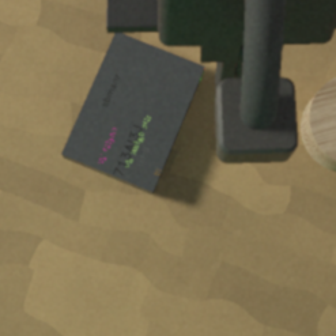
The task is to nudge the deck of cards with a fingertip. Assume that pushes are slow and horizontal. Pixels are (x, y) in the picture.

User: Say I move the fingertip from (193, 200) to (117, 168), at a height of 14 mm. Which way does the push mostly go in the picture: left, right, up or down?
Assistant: left

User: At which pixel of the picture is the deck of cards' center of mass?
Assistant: (134, 112)

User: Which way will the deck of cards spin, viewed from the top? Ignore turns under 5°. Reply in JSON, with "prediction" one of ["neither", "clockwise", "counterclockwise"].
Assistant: {"prediction": "clockwise"}
